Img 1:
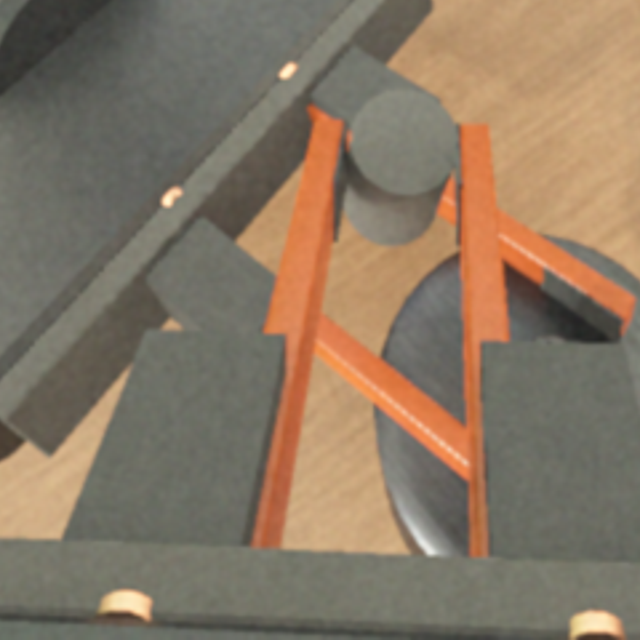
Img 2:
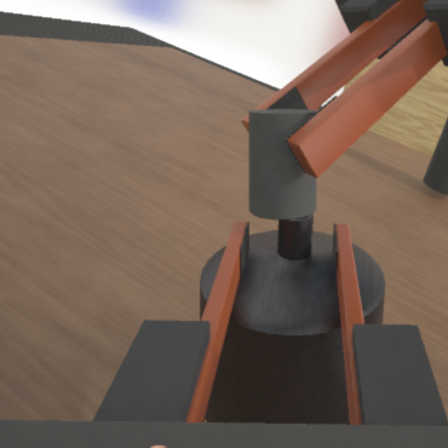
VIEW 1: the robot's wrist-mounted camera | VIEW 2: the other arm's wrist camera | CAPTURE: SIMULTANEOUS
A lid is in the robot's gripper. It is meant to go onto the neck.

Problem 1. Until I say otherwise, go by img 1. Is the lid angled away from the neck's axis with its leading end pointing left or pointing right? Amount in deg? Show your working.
Leading end at (390, 197)
20 mm back along its center line: (402, 149)
If it were straight, that would be at (387, 144)
The difference has a component of 16.0 px right
At about 6.54 px/mm, that's 16.0 / 6.54 = 2.4 mm
Its rear end leans asin(2.4 / 20) = 7° that way, so its leading end points left
Final answer: left, 7 degrees
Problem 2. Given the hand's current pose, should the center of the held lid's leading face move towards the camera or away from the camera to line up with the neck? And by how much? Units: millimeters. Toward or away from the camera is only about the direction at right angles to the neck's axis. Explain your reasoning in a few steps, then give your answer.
Img 1: leading end at (390, 197), neck at (552, 373)
Img 2: leading end at (282, 209), neck at (296, 213)
Let g be the gap along the axis, d the offset away from img 1's camera, and s the offset to the right in img 1
s ≈ -29.6 mm
In img 1 it looks 11.7 mm out along the axis: 0.26 g + 0.91 d + 0.31 s = 11.7
In img 2 it looks 0.7 mm out along the axis: 0.92 g - 0.18 d + 0.36 s = 0.7
Solving: g = 15.9 mm, d = 18.4 mm
Final answer: towards, 18.4 mm
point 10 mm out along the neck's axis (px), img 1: (558, 356)
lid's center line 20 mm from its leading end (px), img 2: (283, 126)
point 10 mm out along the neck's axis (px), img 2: (297, 183)
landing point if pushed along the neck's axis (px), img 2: (280, 271)
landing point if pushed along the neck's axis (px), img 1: (393, 232)
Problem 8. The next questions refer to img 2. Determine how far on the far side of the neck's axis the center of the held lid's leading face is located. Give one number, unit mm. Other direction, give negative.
-34.7
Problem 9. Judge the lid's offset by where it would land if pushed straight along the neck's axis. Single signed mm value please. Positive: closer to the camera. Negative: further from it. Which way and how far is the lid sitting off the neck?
34.7
